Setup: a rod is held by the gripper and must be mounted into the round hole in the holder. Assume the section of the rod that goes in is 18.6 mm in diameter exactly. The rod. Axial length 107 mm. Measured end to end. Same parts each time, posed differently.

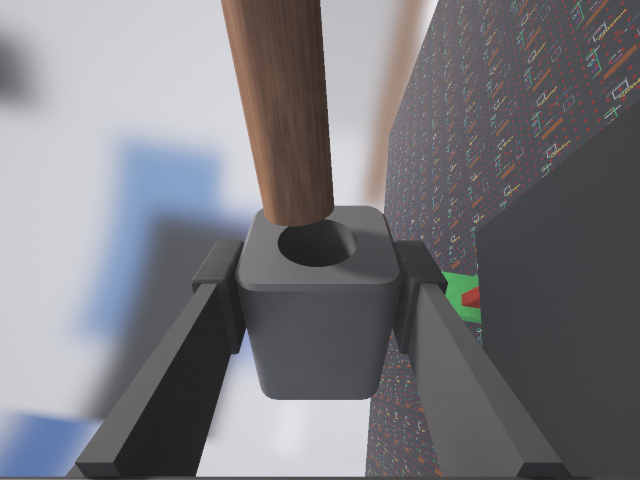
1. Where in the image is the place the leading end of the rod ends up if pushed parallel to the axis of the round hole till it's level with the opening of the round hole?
(300, 238)
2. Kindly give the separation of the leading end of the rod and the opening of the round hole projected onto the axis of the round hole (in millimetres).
9.6

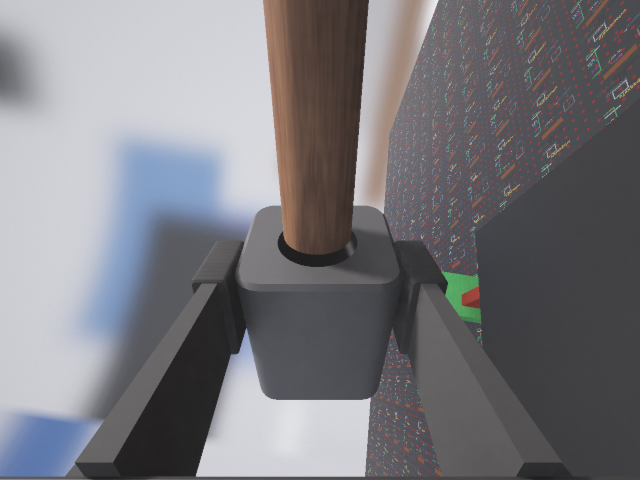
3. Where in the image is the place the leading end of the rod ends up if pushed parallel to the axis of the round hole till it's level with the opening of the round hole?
(317, 240)
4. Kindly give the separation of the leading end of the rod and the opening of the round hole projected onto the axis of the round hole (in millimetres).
2.5

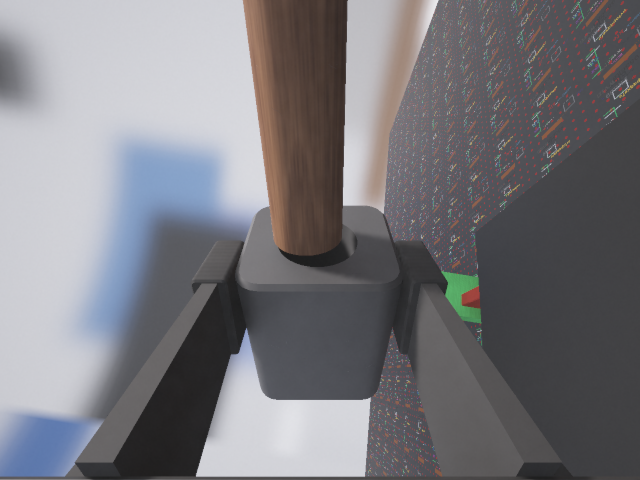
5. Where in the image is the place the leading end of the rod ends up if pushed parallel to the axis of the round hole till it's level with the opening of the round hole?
(308, 243)
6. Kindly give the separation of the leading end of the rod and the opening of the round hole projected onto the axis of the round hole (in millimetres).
2.9

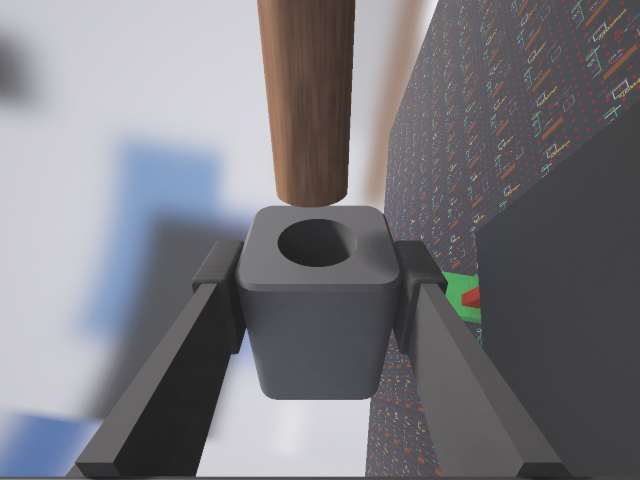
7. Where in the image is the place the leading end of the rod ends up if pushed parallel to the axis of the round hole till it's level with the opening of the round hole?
(312, 233)
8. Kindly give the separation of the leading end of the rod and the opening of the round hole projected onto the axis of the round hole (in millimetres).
13.9

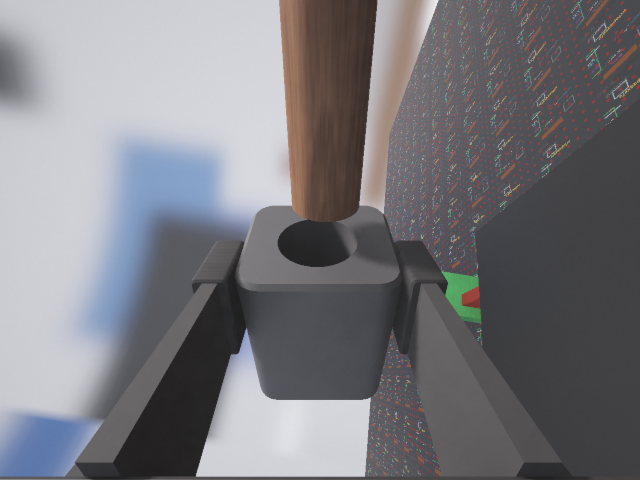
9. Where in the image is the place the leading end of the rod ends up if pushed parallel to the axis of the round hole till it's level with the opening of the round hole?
(325, 230)
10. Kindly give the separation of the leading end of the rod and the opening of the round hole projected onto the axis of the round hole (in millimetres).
9.1

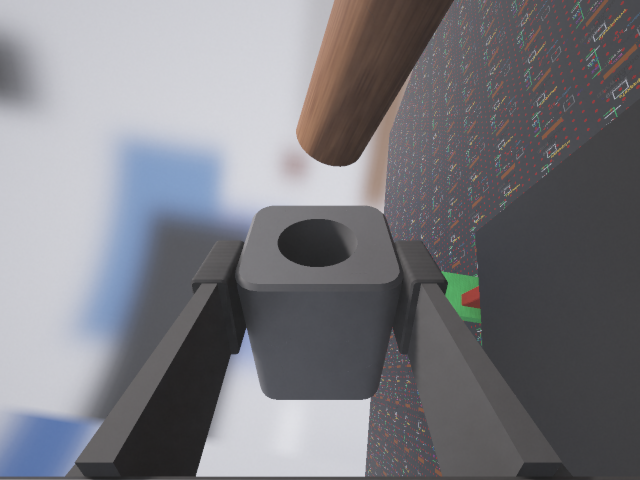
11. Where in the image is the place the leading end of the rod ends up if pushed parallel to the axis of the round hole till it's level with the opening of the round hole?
(328, 217)
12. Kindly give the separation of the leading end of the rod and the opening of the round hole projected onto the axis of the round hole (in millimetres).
24.6

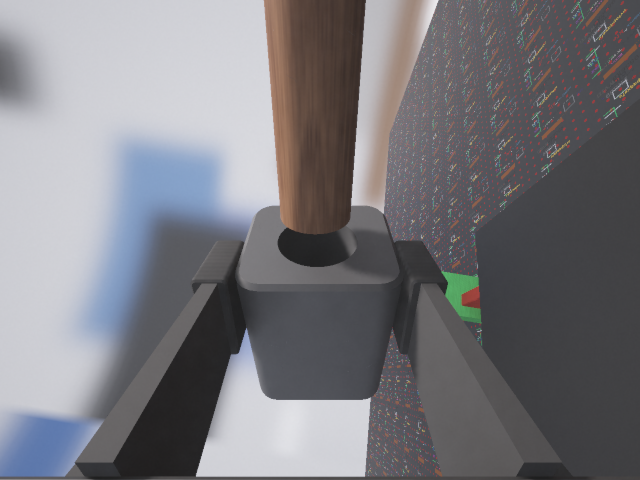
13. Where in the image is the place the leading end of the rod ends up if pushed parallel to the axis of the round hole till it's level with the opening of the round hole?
(315, 239)
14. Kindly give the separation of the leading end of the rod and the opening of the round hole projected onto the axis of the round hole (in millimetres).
8.0

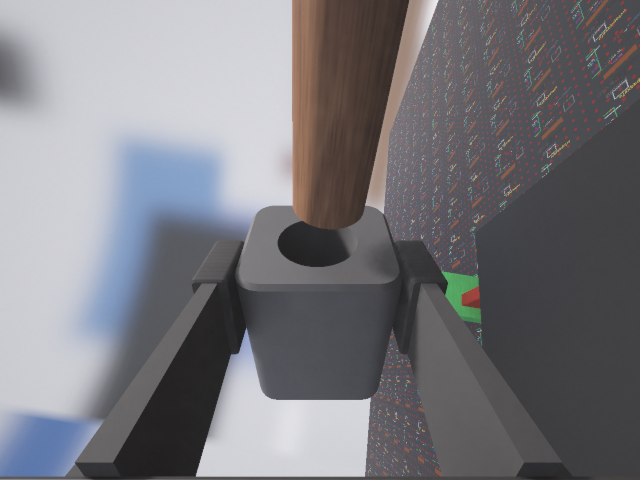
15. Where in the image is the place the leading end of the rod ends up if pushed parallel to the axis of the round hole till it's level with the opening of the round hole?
(327, 240)
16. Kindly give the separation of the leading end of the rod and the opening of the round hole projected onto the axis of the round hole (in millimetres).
11.6
